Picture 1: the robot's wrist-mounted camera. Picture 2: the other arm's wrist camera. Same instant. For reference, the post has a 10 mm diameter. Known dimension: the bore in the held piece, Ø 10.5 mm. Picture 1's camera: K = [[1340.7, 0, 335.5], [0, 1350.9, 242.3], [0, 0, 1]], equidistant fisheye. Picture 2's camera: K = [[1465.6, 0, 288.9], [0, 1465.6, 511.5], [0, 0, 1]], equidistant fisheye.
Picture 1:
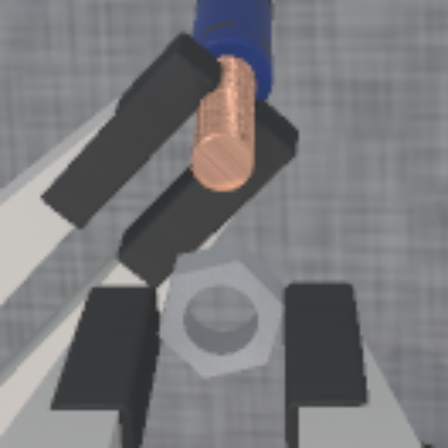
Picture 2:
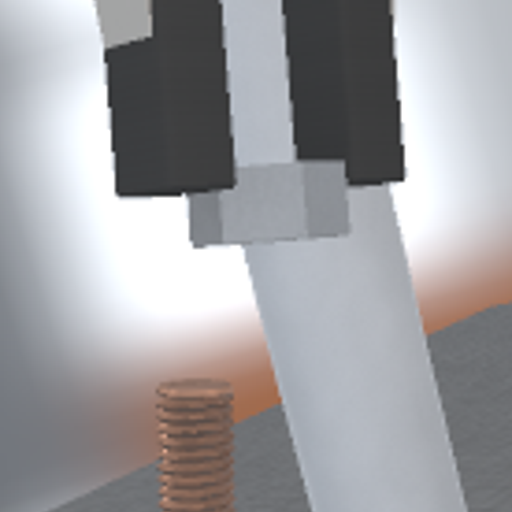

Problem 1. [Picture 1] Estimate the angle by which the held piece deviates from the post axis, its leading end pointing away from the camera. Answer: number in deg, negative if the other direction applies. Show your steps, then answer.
If it were straight, the held piece would be seen about 29° from end-on
It's seen about 22° from end-on
Its back end leans 29 - 22 = 7° toward the camera, so its leading end points away from the camera
Answer: 7
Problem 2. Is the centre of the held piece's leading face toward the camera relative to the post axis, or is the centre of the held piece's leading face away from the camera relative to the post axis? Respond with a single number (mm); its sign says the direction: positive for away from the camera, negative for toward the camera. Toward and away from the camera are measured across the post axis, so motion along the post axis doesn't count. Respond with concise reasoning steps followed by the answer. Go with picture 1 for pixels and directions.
Picture 1: leading end at (223, 297), post at (222, 163)
Picture 2: leading end at (270, 241), post at (195, 384)
Let g be the gap along the axis, d the offset away from picture 1's camera, and s the offset to the right in picture 1
s ≈ 1.3 mm
In picture 1 it looks 19.4 mm out along the axis: 0.39 g + 0.92 d - 0.01 s = 19.4
In picture 2 it looks 16.4 mm out along the axis: 0.99 g - 0.14 d + 0.1 s = 16.4
Solving: g = 18.3 mm, d = 13.3 mm
Answer: 13.3
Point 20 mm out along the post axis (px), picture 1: (218, 218)
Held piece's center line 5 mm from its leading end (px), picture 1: (221, 311)
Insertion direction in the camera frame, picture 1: [-0.05, -0.44, 0.90]
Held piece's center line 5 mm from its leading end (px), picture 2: (266, 198)
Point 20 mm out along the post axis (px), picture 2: (193, 223)
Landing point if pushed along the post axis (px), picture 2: (270, 398)
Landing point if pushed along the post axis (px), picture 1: (226, 242)
